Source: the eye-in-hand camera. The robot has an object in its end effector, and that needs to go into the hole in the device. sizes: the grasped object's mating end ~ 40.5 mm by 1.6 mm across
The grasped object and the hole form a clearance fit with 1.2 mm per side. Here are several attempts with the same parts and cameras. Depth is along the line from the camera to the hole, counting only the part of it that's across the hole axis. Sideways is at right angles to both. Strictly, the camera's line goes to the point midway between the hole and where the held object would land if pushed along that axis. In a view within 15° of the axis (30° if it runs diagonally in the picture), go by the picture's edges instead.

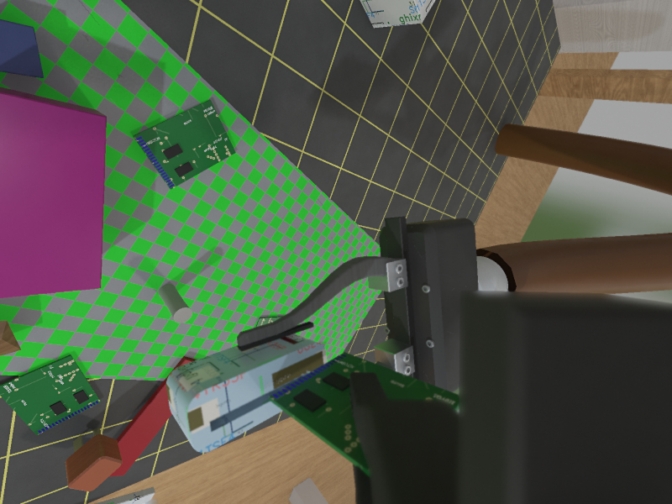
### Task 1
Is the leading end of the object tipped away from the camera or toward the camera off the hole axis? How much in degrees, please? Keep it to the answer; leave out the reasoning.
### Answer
0°
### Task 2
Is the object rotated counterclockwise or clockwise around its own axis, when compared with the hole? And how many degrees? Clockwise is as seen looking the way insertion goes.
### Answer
Counterclockwise, 4°
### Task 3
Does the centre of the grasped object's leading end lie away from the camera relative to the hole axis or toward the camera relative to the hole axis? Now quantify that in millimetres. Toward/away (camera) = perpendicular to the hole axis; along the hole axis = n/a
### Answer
Away, 12.5 mm
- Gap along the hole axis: 1.7 mm

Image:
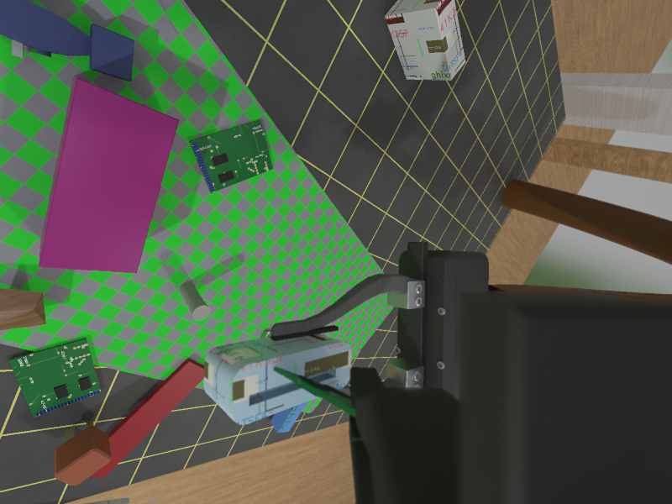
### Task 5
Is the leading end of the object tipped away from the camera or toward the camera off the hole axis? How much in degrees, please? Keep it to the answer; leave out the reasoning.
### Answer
0°
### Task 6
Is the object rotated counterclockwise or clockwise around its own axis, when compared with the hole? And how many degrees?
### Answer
Clockwise, 29°
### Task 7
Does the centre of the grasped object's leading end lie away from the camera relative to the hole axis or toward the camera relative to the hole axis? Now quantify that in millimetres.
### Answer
Away, 5.1 mm
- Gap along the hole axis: 0.2 mm

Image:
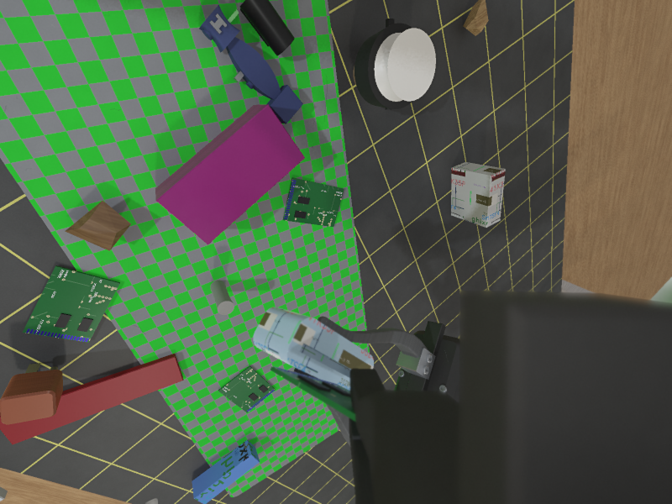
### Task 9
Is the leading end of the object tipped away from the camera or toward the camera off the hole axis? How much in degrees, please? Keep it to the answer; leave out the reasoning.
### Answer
Toward, 3°
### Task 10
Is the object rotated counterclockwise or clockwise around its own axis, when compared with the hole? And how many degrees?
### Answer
Counterclockwise, 6°
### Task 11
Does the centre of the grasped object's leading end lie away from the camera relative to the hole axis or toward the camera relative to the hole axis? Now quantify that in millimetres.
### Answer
Toward, 14.8 mm
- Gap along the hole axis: 3.3 mm

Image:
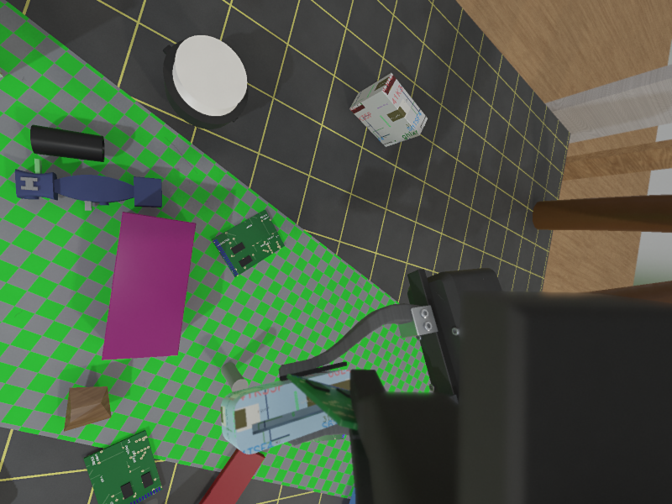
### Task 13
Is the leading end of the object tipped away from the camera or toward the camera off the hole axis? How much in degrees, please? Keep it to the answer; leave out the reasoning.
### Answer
Away, 5°
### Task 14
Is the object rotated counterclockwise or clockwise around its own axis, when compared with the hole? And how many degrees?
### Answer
Clockwise, 25°
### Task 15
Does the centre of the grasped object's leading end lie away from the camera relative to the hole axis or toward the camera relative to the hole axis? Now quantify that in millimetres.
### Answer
Away, 8.3 mm
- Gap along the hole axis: 8.2 mm

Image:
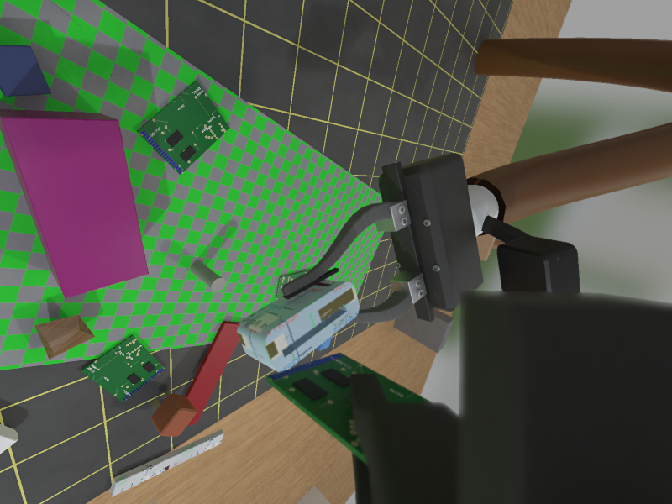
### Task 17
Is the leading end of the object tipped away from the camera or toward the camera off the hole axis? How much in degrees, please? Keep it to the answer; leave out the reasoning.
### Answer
Toward, 8°
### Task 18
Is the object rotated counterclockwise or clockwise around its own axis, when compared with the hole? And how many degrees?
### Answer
Clockwise, 23°
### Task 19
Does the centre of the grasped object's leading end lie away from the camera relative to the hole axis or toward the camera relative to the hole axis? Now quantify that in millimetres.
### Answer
Toward, 12.2 mm
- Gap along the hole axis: 15.2 mm

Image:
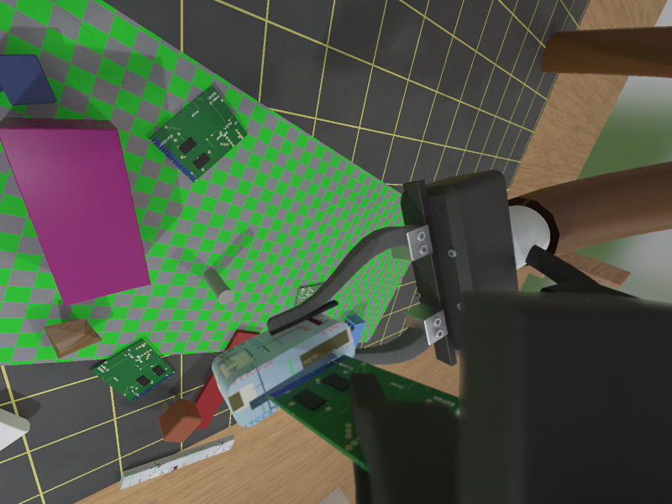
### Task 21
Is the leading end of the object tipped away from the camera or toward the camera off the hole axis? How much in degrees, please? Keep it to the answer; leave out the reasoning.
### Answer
Toward, 4°
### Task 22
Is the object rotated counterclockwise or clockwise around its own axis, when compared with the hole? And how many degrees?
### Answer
Clockwise, 10°
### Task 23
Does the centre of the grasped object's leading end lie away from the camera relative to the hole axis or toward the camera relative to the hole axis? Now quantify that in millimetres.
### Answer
Away, 1.9 mm
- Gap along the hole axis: 3.2 mm

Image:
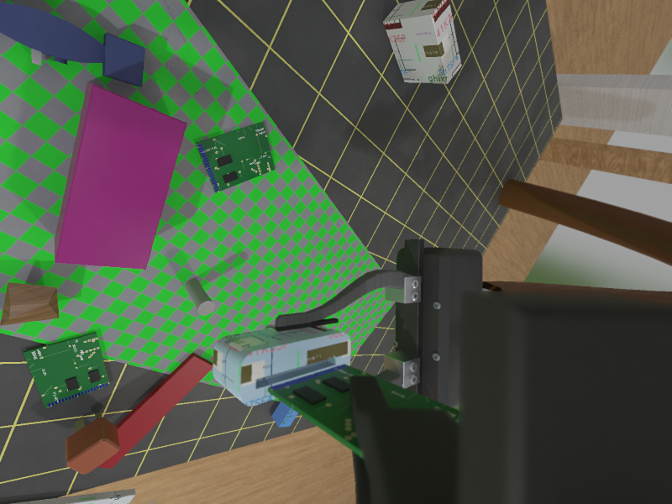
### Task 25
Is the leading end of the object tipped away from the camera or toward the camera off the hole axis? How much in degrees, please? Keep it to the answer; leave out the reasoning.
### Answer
0°
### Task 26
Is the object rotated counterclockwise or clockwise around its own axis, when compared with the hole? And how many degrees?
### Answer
0°
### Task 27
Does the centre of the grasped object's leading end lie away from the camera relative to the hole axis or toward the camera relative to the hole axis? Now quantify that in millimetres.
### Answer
0.0 mm
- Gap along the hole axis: 6.8 mm

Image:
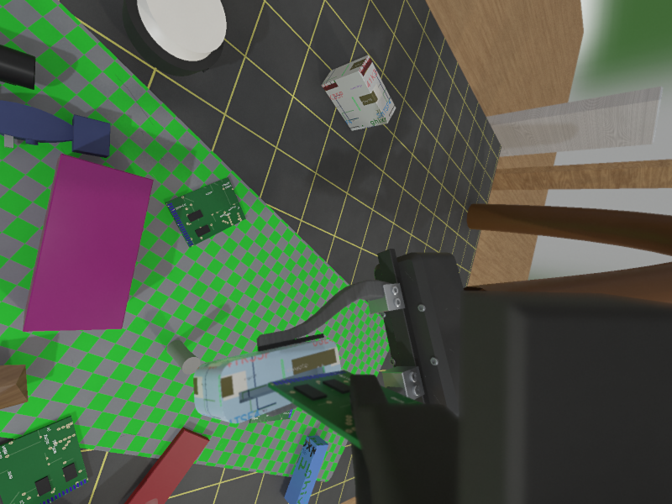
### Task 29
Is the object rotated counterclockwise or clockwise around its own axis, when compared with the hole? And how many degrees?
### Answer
Clockwise, 7°
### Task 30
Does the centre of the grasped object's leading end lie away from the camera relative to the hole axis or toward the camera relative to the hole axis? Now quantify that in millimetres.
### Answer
Away, 7.8 mm
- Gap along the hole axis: 4.9 mm
